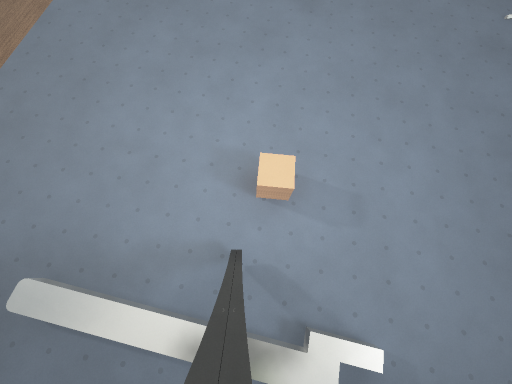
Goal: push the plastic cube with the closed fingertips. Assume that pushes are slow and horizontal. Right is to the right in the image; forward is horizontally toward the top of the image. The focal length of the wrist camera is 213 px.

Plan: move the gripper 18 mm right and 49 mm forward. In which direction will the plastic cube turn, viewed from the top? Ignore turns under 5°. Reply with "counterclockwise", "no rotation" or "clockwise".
clockwise
